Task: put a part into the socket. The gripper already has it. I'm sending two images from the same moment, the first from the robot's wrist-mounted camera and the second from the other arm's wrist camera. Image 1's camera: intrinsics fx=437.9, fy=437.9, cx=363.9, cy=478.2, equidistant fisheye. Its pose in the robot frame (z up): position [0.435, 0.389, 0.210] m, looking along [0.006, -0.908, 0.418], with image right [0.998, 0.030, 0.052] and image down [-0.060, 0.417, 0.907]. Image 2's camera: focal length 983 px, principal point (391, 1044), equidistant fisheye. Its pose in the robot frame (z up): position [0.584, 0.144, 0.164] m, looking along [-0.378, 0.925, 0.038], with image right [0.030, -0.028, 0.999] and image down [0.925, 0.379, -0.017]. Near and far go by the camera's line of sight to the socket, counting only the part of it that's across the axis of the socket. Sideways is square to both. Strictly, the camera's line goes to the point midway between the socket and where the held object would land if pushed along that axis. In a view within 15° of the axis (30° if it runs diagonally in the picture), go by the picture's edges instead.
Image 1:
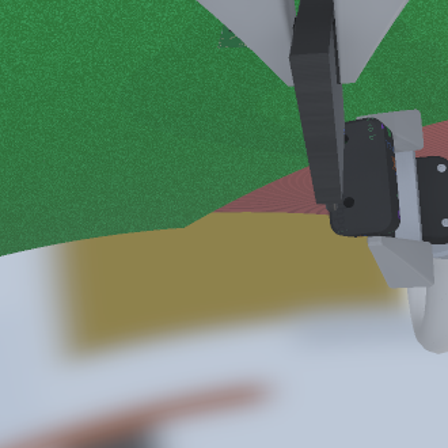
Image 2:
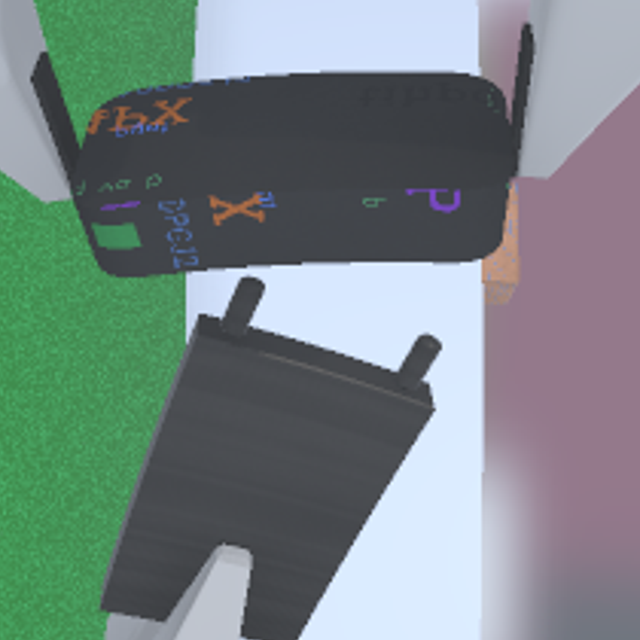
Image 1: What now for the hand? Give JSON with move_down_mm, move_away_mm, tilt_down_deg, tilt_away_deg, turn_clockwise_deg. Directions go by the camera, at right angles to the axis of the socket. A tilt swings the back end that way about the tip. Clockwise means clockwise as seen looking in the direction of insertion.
{"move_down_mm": -4.9, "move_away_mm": 7.3, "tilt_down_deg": 33, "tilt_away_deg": 4, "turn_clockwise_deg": 0}
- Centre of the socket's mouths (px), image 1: (345, 170)
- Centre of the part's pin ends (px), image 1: (333, 177)
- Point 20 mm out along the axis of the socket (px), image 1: (326, 161)
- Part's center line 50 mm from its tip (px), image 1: (322, 82)
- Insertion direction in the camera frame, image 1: [0.35, -0.44, 0.83]
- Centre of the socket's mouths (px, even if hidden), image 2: (281, 196)
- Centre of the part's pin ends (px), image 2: (345, 309)
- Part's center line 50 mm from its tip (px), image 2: (238, 524)
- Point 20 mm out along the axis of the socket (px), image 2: (293, 284)
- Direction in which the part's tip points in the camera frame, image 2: [0.43, -0.34, -0.83]
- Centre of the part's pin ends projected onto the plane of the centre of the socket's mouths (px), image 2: (339, 208)
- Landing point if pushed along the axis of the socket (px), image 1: (355, 186)
